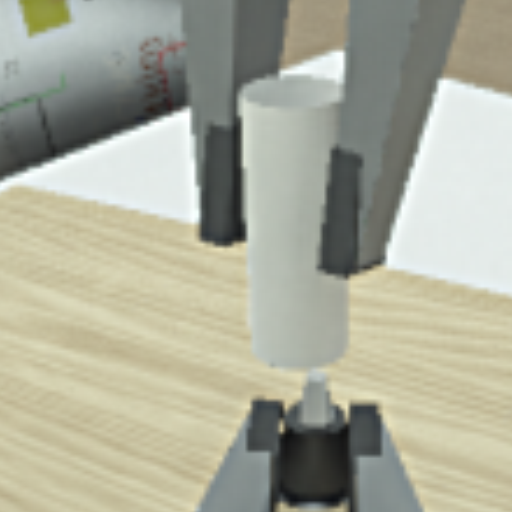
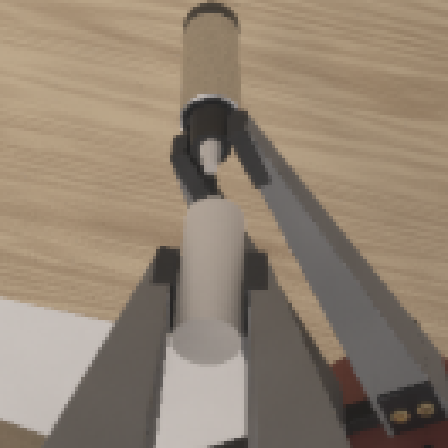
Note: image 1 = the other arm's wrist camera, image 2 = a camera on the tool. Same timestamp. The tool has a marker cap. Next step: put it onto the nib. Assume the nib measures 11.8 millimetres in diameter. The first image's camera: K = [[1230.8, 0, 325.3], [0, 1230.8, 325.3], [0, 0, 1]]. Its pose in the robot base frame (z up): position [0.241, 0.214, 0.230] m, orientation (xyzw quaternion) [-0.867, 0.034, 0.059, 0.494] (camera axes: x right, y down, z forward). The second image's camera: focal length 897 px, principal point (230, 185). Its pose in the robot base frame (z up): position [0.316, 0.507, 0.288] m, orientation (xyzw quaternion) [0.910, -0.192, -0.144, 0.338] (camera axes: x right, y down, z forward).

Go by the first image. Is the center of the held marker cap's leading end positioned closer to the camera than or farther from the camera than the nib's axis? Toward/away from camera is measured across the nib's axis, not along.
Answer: closer
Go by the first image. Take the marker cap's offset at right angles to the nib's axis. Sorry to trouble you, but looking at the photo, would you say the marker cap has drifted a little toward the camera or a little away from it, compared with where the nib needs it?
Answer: toward
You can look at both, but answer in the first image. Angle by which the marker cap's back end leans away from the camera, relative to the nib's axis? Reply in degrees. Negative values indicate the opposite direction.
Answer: 2
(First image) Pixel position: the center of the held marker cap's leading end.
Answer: (299, 347)
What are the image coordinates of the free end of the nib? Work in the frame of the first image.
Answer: (316, 375)
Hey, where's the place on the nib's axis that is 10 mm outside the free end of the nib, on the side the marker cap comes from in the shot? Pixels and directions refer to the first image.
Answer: (318, 323)
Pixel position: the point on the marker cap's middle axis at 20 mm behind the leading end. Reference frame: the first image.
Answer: (297, 229)
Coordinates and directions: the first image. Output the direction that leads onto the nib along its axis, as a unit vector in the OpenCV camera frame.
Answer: [-0.03, 0.86, 0.51]
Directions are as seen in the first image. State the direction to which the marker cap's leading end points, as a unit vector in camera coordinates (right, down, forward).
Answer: [0.01, 0.88, 0.48]
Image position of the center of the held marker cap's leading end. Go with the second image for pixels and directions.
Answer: (215, 220)
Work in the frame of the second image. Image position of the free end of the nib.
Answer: (210, 168)
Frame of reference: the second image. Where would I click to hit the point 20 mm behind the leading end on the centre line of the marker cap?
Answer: (211, 274)
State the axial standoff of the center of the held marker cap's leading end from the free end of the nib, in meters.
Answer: 0.010
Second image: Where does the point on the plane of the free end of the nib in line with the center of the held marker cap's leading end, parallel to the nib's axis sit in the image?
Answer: (215, 194)
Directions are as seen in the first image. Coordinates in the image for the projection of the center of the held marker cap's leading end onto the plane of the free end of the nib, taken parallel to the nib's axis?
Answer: (298, 401)
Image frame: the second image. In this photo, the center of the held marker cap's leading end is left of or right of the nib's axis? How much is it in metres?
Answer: 0.001 m right
